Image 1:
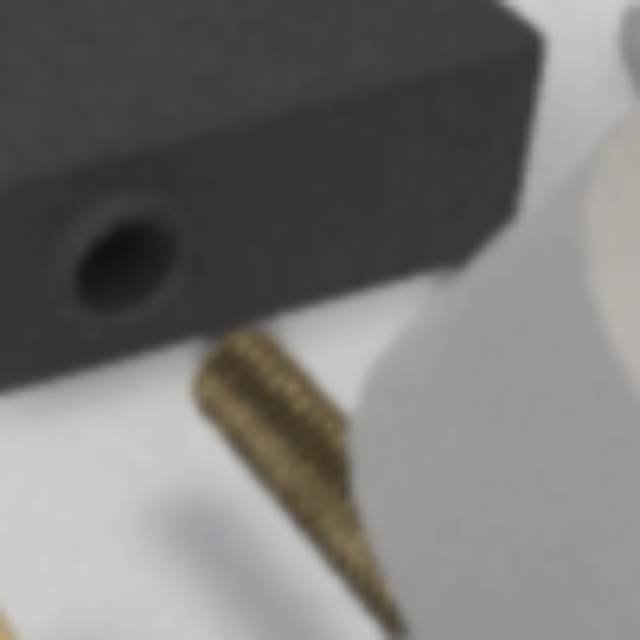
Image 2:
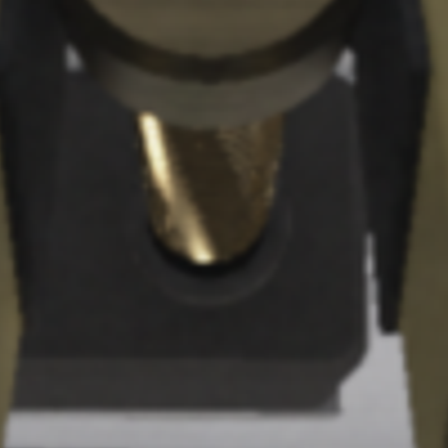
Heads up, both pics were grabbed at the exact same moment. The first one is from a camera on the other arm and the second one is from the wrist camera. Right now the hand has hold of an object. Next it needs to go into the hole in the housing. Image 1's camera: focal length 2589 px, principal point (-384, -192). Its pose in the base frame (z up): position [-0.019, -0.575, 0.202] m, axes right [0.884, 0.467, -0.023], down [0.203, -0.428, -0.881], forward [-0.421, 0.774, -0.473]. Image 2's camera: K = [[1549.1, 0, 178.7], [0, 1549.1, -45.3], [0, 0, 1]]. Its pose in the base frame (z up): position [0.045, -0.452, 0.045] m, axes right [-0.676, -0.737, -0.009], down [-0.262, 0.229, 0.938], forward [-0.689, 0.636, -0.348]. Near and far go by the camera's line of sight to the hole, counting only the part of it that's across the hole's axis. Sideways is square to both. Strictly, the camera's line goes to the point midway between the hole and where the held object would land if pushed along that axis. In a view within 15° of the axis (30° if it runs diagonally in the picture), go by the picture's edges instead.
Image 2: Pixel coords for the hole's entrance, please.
(207, 217)
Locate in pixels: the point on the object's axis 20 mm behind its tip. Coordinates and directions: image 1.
(342, 495)
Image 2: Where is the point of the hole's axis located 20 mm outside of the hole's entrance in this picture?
(207, 178)
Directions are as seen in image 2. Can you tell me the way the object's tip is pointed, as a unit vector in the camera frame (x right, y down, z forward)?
[0.02, 0.37, 0.93]
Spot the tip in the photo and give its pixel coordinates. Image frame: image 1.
(234, 370)
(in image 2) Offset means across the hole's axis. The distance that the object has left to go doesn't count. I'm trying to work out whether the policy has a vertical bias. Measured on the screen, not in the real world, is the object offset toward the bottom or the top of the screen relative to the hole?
Bottom
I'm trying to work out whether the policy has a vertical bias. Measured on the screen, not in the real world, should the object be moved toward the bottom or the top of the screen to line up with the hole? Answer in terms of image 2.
Top
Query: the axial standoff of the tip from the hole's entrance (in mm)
22 mm
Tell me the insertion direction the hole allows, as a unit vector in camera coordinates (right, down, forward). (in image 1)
[-0.35, -0.44, 0.83]
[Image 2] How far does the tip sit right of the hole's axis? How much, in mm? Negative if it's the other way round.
0
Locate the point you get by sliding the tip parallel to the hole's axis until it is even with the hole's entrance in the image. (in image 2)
(208, 240)
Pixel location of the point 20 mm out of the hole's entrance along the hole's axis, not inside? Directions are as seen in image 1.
(226, 379)
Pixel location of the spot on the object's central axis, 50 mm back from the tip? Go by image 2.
(209, 31)
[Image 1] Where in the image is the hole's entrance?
(131, 272)
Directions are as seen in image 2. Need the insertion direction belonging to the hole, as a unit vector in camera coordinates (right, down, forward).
[0.02, 0.35, 0.94]
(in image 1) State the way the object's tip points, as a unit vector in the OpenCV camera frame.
[-0.35, -0.46, 0.82]
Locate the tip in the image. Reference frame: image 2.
(208, 200)
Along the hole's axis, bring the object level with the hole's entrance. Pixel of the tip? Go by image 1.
(131, 255)
